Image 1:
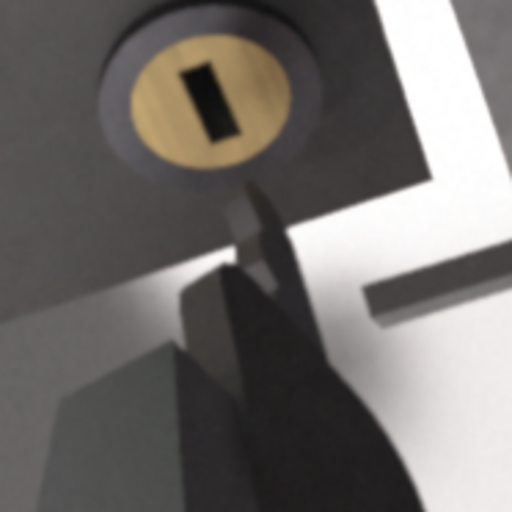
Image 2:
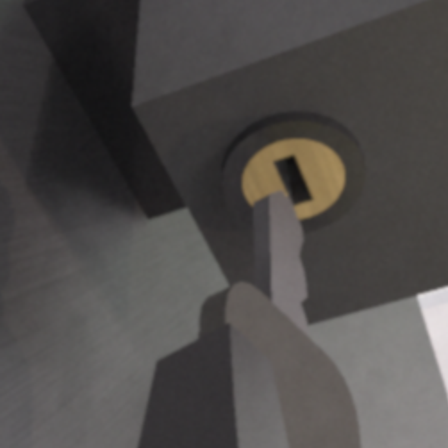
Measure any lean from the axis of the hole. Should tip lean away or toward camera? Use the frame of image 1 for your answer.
toward
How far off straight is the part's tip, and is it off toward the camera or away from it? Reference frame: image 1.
5°, away from the camera
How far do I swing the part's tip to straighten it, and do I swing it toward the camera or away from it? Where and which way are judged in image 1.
5°, toward the camera
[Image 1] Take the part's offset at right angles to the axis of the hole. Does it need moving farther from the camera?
No.
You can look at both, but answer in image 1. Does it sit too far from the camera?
Yes.
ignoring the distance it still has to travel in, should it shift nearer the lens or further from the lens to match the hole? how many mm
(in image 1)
nearer the lens, 4.1 mm
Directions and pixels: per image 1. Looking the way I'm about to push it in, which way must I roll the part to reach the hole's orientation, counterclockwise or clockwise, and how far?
Clockwise, 15°.
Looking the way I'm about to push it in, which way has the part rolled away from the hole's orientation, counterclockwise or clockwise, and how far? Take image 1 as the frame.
Counterclockwise, 15°.
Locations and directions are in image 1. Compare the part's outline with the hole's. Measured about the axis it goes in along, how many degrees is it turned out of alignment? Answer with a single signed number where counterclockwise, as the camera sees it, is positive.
+15 degrees
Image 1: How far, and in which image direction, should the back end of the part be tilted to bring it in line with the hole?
3° to the left
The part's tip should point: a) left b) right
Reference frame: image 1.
b
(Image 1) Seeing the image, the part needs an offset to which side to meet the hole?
The left
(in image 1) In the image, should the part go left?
Yes
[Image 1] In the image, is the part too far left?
No
